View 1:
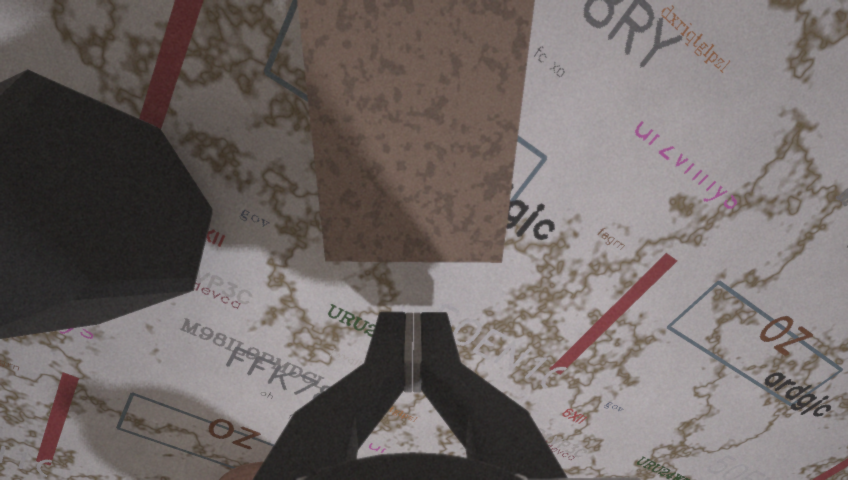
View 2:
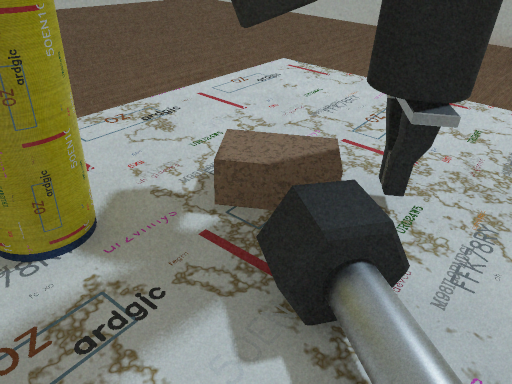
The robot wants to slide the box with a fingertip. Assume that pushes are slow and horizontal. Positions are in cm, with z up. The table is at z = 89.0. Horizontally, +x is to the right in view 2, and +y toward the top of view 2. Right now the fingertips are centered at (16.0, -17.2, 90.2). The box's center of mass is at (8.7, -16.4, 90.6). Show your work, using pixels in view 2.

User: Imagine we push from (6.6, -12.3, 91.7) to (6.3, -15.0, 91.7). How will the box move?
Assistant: Center of mass: (278, 170)
Path: (247, 128) to (242, 143)
Looking along the push, its line passes 2.5 cm right of the center of mass.
Pushing on the right turns it counterclockwise.
Answer: It slides, and turns counterclockwise by about 25° (seen from above).
